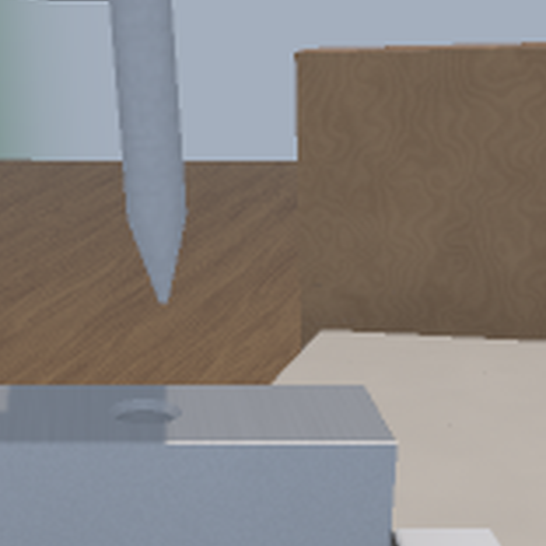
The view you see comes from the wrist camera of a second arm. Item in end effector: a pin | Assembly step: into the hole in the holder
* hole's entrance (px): (145, 411)
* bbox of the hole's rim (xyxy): [117, 402, 174, 420]
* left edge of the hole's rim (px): (117, 410)
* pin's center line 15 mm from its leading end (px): (149, 121)
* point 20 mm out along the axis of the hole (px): (149, 196)
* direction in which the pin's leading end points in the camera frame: [0.09, 0.93, 0.34]
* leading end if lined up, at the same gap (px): (148, 273)
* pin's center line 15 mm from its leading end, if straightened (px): (167, 120)
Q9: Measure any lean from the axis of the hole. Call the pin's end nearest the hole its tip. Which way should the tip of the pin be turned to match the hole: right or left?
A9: Left
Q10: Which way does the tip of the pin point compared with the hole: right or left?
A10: Right
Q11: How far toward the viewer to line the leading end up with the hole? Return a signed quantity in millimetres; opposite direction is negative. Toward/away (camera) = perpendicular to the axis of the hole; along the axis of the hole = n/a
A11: -9
